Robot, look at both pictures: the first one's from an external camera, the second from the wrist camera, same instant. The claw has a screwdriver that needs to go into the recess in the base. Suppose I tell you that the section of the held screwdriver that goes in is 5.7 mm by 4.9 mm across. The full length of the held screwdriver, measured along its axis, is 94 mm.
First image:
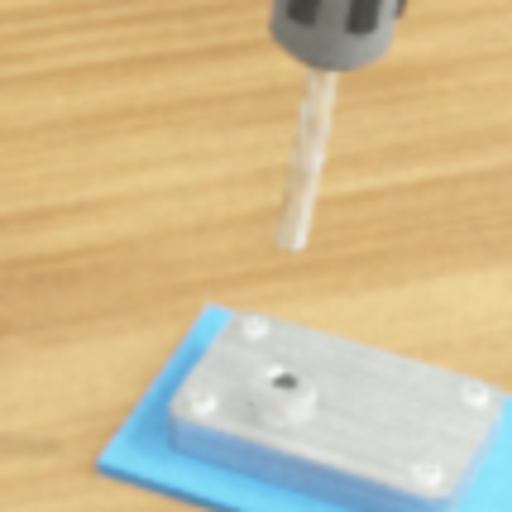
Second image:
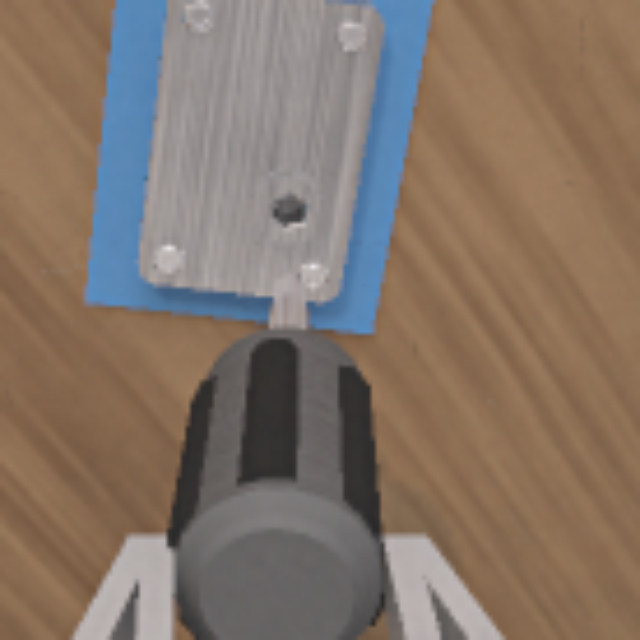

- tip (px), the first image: (289, 243)
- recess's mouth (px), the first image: (284, 378)
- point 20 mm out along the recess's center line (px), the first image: (293, 295)
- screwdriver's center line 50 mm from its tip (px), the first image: (334, 10)
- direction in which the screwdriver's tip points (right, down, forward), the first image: [-0.06, 0.81, 0.58]
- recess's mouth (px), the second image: (289, 212)
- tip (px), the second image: (289, 290)
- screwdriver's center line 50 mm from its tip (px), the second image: (284, 420)
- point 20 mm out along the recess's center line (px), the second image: (296, 253)
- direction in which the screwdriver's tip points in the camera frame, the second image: [0.07, -0.51, 0.86]
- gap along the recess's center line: 30.5 mm
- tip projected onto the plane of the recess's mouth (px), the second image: (279, 223)
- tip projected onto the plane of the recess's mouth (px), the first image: (275, 371)
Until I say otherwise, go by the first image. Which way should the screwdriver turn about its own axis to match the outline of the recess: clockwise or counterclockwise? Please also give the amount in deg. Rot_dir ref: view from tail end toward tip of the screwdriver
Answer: Hard to tell from this view: probably between 23° clockwise and 13° counterclockwise. I'd look again from closer, or from another side.
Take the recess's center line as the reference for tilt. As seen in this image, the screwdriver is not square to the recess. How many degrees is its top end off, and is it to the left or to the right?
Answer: 4 degrees, to the right
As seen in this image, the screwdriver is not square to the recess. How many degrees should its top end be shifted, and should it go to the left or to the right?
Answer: 4 degrees, to the left
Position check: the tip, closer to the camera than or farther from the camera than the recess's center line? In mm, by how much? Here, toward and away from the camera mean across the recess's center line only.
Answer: farther, 2.0 mm
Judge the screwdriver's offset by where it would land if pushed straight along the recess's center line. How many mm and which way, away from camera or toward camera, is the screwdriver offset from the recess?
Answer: 2.0 mm away from the camera.
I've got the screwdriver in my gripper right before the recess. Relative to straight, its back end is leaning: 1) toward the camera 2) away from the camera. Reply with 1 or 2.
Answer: 2
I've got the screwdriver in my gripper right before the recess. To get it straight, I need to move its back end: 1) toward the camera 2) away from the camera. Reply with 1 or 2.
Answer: 1
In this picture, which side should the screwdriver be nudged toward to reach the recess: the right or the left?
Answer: It should be nudged toward the right.
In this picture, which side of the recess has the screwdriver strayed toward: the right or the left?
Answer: It has strayed toward the left.
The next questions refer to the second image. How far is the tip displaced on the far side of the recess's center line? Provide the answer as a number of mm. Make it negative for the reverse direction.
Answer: 1.9
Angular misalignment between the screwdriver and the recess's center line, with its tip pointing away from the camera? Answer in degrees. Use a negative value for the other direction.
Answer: 4
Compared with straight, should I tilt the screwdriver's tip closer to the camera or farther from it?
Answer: Closer to the camera.
